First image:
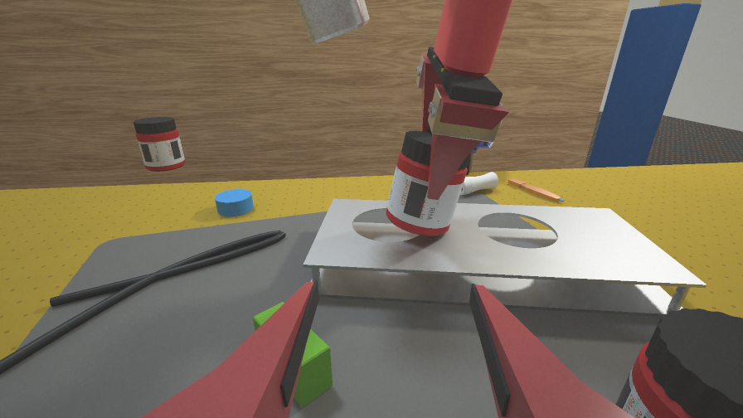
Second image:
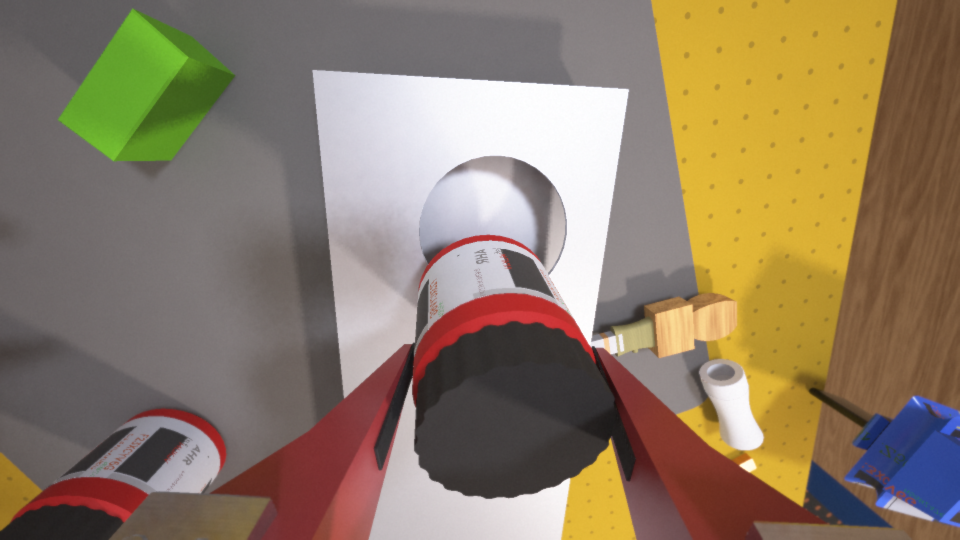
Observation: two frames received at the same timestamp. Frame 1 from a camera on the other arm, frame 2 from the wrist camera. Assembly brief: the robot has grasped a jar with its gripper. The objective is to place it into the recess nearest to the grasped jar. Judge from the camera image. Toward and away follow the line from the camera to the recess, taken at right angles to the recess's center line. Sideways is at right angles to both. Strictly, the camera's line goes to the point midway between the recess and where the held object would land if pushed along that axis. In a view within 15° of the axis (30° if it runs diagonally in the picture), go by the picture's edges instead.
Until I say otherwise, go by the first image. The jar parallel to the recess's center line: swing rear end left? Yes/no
yes
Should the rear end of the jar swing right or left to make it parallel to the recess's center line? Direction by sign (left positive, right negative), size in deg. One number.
11
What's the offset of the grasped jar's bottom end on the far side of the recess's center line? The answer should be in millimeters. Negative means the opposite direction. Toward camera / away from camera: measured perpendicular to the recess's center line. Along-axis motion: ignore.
-3.2
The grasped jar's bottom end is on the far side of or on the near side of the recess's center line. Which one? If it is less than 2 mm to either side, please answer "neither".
near side
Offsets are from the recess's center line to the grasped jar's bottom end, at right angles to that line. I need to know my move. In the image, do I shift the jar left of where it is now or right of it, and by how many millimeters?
Left of it, 19.7 mm
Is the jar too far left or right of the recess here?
right
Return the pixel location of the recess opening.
(388, 223)
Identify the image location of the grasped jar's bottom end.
(416, 221)
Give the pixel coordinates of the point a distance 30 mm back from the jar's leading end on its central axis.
(427, 180)
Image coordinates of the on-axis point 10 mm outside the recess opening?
(388, 210)
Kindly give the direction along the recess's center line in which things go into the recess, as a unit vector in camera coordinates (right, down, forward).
[0.00, 0.90, 0.43]
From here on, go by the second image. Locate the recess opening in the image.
(494, 233)
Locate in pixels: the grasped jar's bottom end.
(483, 291)
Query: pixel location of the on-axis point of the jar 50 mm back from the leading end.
(511, 410)
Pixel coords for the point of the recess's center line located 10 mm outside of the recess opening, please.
(498, 240)
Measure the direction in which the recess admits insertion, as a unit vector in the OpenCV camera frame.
[-0.09, -0.31, 0.95]
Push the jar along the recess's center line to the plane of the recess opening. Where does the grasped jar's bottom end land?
(481, 287)
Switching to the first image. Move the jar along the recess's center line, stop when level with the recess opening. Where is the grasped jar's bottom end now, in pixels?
(416, 227)
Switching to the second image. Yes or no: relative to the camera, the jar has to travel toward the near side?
Yes
